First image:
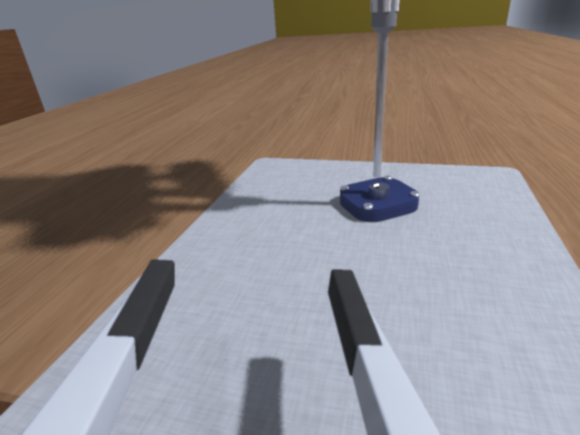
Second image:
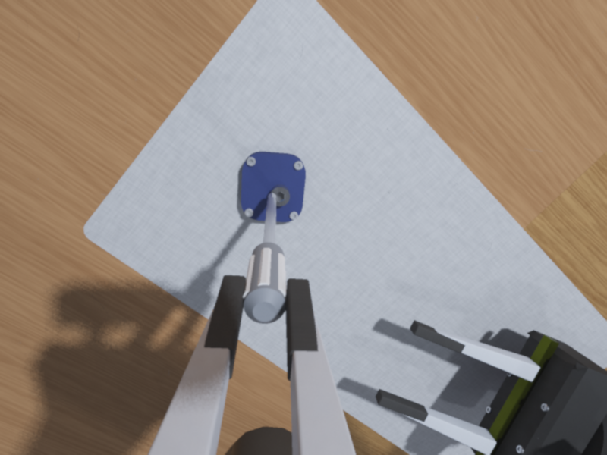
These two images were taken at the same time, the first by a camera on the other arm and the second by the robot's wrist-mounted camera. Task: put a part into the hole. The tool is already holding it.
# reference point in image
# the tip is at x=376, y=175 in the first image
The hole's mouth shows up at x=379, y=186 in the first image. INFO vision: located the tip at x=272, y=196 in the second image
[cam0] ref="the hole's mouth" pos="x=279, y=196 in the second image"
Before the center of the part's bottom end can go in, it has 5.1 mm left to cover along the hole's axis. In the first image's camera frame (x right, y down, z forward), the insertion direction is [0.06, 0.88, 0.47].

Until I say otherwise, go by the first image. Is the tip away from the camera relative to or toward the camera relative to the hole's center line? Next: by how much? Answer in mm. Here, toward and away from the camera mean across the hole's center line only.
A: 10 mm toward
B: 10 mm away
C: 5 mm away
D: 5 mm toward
C

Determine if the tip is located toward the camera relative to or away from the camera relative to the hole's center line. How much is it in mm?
away, 5 mm

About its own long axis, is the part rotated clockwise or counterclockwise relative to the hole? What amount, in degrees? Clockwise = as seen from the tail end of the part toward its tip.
Hard to tell from this view: probably between 13° clockwise and 15° counterclockwise. A closer look or another angle would help.

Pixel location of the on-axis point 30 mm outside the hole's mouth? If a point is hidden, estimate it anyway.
x=381, y=140

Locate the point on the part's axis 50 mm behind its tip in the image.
x=380, y=95

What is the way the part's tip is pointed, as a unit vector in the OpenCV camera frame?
[0.06, 0.88, 0.47]

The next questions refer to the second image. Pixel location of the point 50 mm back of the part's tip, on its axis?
x=270, y=225

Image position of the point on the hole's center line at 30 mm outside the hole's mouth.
x=279, y=211

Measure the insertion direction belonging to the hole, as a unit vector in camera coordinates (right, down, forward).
[-0.06, -0.36, 0.93]

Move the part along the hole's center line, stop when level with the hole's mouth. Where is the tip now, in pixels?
x=272, y=194

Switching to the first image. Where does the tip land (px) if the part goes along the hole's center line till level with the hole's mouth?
x=376, y=183

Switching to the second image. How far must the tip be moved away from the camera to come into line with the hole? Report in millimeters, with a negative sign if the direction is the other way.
+1
